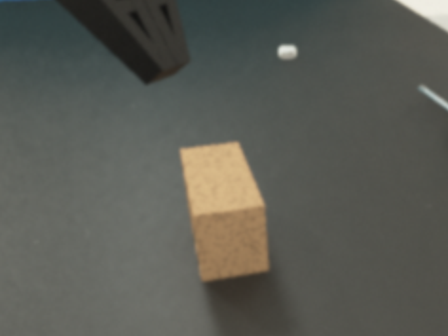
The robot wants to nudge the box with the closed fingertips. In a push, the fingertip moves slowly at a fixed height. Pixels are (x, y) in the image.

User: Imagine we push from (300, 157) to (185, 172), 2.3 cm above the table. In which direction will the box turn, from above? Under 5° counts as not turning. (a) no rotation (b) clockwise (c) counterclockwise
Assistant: c
